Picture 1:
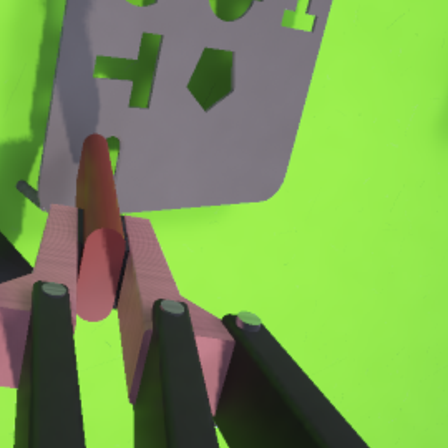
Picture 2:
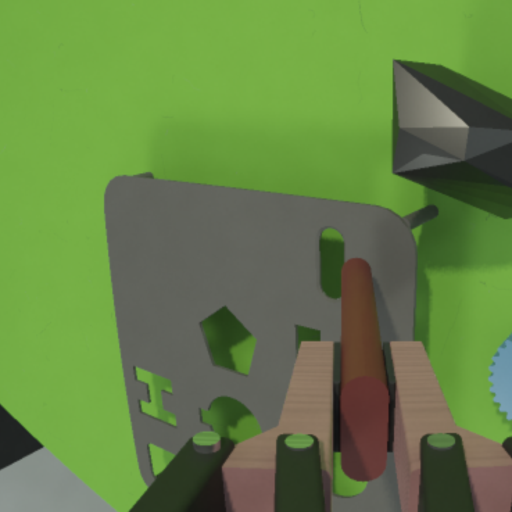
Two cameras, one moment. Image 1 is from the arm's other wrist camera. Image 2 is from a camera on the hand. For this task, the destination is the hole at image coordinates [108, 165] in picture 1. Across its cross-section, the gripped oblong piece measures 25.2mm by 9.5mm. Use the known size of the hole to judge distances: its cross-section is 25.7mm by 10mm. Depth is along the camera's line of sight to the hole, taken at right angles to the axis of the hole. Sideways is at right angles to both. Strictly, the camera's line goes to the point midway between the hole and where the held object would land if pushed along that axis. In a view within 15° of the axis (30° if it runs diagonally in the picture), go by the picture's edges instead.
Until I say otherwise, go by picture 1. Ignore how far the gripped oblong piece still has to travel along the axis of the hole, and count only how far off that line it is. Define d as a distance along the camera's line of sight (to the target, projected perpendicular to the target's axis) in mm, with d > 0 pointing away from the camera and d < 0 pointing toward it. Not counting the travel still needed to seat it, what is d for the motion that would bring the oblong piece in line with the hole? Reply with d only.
16.8
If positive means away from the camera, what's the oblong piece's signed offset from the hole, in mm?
-16.8 mm
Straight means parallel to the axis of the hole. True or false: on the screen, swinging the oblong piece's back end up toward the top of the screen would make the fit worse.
False
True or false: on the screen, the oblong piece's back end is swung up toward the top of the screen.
False
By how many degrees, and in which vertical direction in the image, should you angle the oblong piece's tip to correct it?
14° down
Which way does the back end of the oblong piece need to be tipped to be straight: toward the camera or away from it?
The back end needs to be tipped away from the camera.
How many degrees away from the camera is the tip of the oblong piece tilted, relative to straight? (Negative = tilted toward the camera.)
28°
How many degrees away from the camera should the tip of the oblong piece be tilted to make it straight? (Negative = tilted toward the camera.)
-28°
